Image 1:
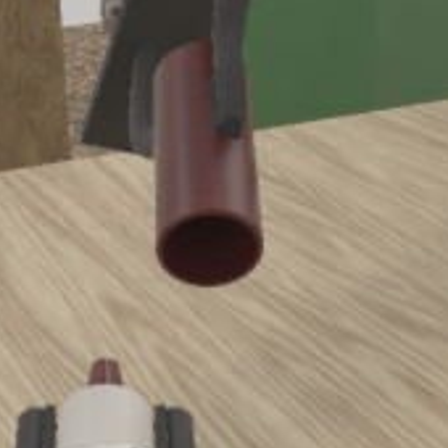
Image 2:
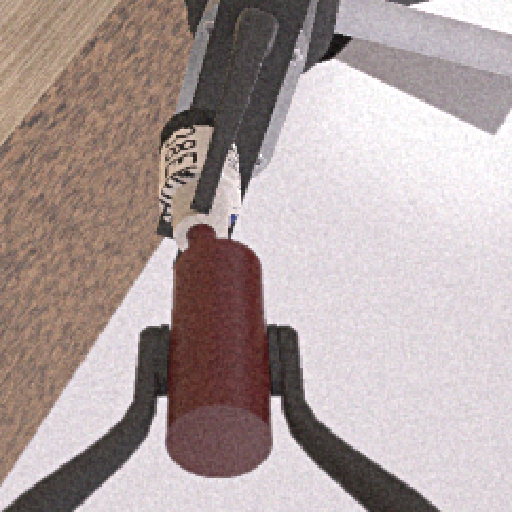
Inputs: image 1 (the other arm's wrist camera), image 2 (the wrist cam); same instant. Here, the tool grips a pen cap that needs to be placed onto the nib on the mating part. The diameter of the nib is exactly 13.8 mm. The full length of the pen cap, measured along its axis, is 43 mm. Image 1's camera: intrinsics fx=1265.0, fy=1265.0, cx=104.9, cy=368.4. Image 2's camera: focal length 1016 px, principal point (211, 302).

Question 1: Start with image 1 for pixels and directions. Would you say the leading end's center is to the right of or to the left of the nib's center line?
right
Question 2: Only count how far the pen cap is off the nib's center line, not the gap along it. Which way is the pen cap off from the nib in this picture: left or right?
right
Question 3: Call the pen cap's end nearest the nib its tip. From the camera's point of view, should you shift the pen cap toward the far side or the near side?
The near side
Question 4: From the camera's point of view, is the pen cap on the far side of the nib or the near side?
The far side
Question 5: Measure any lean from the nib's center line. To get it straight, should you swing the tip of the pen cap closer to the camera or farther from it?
farther
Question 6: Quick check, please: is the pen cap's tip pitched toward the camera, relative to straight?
Yes
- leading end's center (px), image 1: (209, 250)
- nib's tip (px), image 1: (105, 367)
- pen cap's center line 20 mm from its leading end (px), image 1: (205, 167)
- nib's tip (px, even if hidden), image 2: (202, 258)
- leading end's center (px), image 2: (218, 272)
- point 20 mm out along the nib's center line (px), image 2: (203, 319)
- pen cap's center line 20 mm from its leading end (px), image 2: (218, 343)
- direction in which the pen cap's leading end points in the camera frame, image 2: [0.00, -0.64, 0.77]
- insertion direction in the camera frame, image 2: [-0.03, -0.66, 0.75]
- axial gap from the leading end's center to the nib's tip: 24.7 mm
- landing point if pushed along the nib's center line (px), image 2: (214, 197)
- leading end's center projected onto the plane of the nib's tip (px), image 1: (218, 373)
